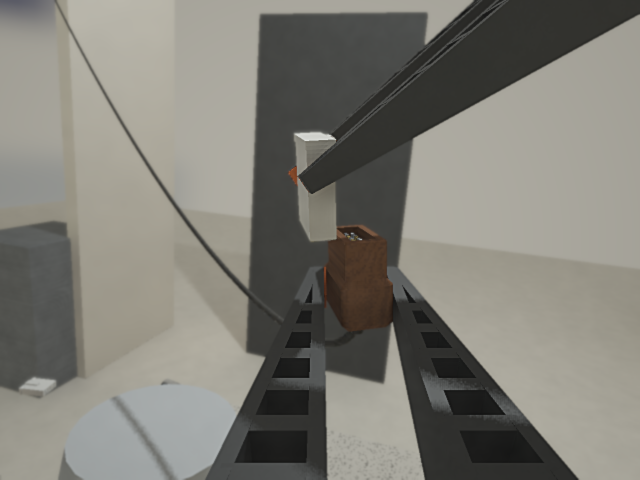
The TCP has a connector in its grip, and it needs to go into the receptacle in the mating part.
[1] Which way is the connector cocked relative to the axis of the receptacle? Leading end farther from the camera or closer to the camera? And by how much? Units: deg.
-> Farther, 6°
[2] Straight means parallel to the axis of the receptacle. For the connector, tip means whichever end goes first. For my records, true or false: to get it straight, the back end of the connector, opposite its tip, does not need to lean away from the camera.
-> False
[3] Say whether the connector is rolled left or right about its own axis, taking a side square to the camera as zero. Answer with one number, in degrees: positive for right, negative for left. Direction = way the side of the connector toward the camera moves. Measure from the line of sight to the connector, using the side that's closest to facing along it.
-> 9
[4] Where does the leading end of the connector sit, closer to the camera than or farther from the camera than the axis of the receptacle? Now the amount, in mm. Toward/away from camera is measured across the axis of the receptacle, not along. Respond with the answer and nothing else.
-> Closer, 11.4 mm
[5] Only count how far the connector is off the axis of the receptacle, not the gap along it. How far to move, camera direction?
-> 11.4 mm away from the camera.
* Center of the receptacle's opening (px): [354, 232]
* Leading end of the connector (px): [316, 229]
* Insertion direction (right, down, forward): [0.04, 0.98, 0.21]
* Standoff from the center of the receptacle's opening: 3.5 mm
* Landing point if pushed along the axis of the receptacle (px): [317, 242]
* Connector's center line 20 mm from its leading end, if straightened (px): [313, 152]
